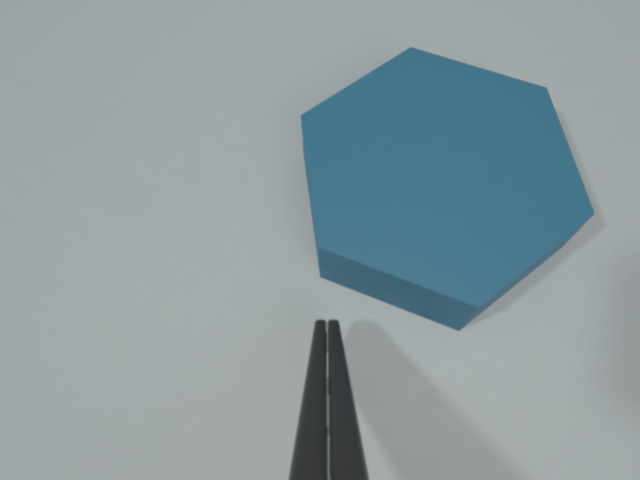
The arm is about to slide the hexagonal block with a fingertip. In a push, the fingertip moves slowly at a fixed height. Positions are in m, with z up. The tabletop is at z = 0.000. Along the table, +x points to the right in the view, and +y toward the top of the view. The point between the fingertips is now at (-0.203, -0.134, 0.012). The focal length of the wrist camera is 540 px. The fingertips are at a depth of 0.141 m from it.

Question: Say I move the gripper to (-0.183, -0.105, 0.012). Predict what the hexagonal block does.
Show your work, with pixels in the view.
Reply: The push goes from (327, 340) to (396, 238).
In the view, it goes mostly up.
The center of mass is at (433, 182).
The push's line passes through the center of mass.
Pushing up, through the center of mass, slides it with almost no turn.
Answer: It slides along with almost no turn.
